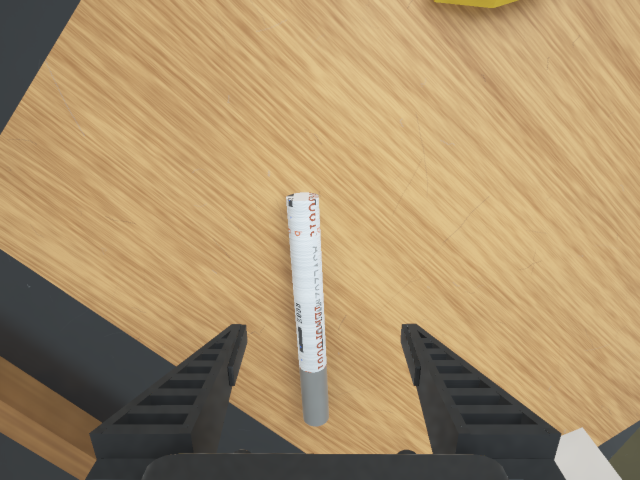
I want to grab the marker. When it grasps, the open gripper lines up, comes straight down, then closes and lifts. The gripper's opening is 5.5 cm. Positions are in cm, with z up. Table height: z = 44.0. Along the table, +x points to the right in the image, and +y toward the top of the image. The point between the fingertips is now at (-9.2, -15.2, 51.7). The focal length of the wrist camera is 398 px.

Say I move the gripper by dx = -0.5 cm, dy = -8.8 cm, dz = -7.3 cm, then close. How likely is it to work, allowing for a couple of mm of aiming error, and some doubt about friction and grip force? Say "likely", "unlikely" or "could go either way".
likely
